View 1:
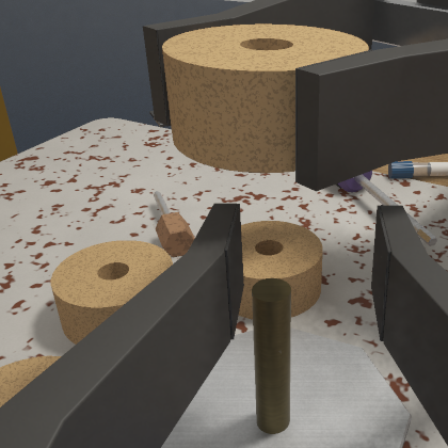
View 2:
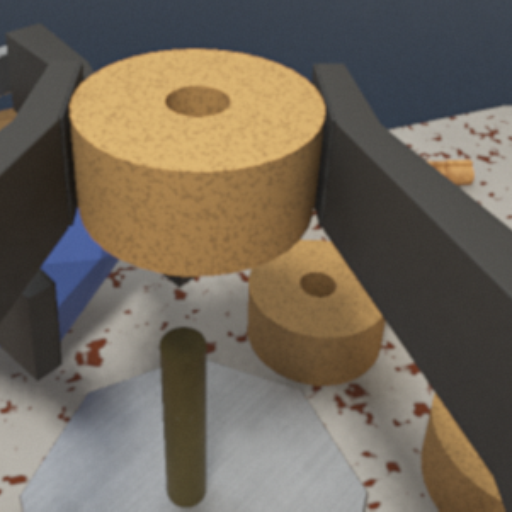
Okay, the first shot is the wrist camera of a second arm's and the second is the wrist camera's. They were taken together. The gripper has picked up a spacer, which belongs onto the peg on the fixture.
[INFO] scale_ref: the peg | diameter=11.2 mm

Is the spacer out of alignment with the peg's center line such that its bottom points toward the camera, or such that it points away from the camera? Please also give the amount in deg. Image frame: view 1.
Toward, 1°
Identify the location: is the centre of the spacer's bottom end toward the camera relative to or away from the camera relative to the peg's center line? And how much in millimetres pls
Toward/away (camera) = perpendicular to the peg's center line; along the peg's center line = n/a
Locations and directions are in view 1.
Away, 4.8 mm
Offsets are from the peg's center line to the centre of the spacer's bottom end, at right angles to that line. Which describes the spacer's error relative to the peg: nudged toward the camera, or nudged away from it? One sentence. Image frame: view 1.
It's nudged away from the camera.
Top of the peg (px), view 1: (271, 289)
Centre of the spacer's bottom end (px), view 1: (268, 134)
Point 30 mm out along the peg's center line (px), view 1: (270, 195)
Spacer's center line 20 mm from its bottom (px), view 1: (266, 52)
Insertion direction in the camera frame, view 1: [-0.03, 0.85, 0.53]
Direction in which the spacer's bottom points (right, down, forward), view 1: [-0.02, 0.86, 0.51]
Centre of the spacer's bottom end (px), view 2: (196, 196)
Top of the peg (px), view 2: (183, 344)
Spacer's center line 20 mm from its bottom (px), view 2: (197, 109)
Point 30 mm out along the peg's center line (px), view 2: (180, 244)
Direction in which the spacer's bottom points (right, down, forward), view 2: [-0.02, 0.88, 0.48]
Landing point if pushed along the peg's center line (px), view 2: (198, 354)
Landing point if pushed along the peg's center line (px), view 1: (270, 279)
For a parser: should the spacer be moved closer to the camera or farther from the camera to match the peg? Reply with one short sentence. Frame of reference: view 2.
It should be moved farther from the camera.
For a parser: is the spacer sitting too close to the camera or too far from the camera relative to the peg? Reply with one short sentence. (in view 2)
It is too close to the camera.
